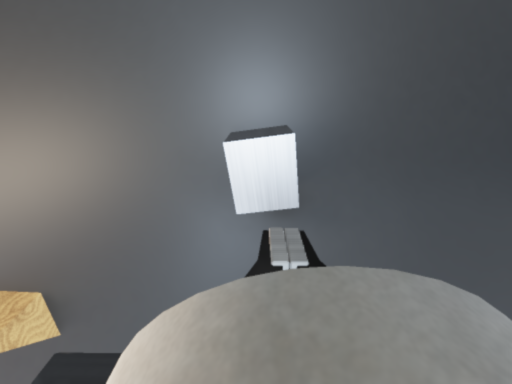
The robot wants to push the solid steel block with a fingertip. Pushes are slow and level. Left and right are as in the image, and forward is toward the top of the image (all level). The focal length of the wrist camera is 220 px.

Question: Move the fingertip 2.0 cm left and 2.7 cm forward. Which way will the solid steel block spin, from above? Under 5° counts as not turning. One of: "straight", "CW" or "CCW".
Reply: CW

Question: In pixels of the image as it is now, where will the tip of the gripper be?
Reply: (229, 177)
